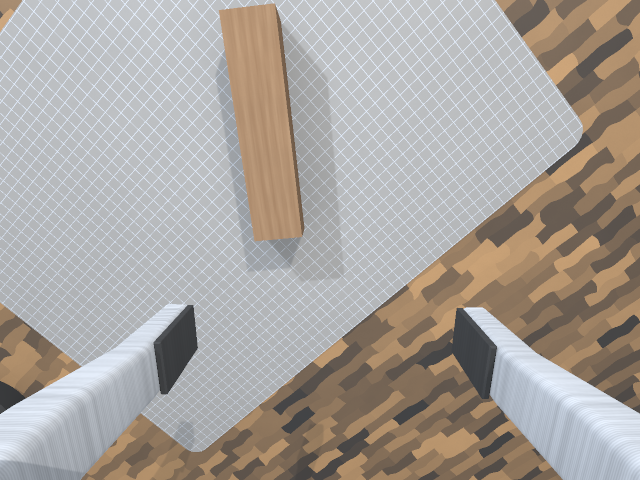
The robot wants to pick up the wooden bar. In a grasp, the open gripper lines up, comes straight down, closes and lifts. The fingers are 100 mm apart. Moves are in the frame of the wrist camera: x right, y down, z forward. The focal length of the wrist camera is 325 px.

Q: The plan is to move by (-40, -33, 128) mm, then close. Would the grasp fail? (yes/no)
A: no
